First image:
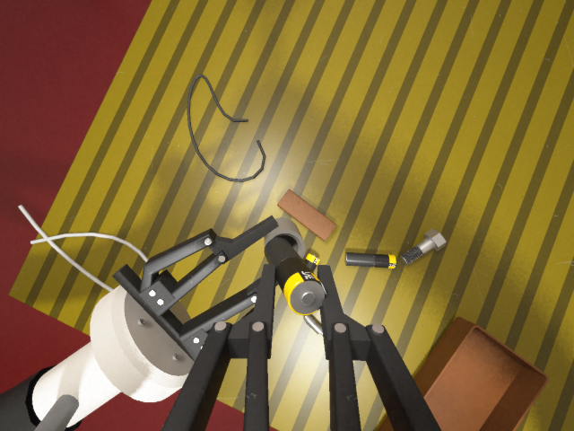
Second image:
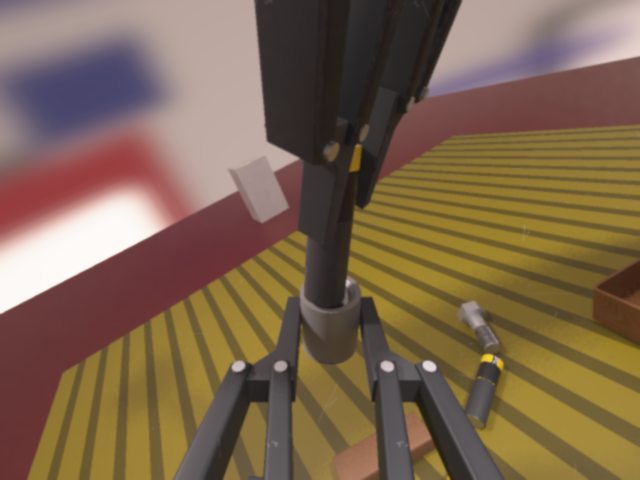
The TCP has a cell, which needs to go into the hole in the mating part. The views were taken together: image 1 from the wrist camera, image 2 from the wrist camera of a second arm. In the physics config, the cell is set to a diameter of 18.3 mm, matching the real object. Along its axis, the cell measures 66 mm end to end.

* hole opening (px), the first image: [284, 249]
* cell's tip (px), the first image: [277, 250]
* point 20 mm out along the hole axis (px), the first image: [287, 261]
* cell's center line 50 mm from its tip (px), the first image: [298, 283]
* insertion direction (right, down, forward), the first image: [-0.09, -0.24, 0.97]
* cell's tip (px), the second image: [324, 294]
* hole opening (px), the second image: [330, 291]
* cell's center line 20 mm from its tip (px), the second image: [327, 254]
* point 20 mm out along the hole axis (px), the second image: [330, 255]
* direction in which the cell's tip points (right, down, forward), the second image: [-0.06, 0.92, 0.40]
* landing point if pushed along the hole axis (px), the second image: [324, 297]
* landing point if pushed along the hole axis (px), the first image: [277, 249]
